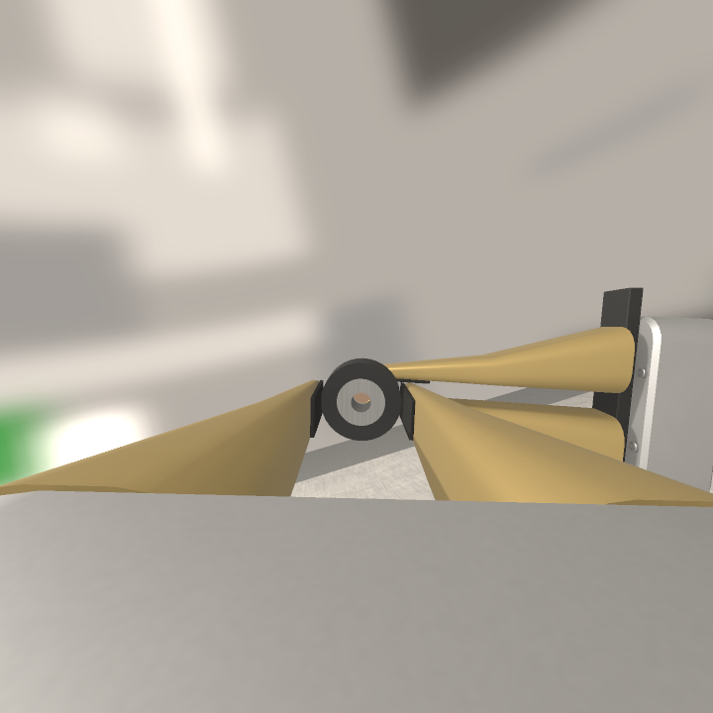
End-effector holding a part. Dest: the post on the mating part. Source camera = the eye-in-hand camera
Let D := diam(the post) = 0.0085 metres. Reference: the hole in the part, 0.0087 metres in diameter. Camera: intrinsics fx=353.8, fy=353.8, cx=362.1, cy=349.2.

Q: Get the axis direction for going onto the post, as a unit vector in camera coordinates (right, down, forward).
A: [0.04, -0.07, 1.00]
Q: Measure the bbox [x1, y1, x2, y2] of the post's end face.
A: [353, 385, 371, 402]
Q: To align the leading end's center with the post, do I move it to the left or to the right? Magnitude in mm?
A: 0.1 mm left
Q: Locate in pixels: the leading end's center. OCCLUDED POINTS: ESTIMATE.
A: [362, 394]
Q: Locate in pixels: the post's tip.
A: [362, 394]
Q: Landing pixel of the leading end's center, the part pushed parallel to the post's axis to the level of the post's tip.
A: [362, 394]
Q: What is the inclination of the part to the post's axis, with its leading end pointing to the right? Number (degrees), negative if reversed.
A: +1
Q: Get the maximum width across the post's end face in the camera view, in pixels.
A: 18
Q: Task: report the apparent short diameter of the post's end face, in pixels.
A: 18
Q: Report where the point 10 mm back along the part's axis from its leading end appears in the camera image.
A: [361, 401]
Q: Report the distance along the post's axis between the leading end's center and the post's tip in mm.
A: Hard to tell from nearly end-on: probably 0 to 10 mm. A side view would help.
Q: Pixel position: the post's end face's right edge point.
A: [371, 394]
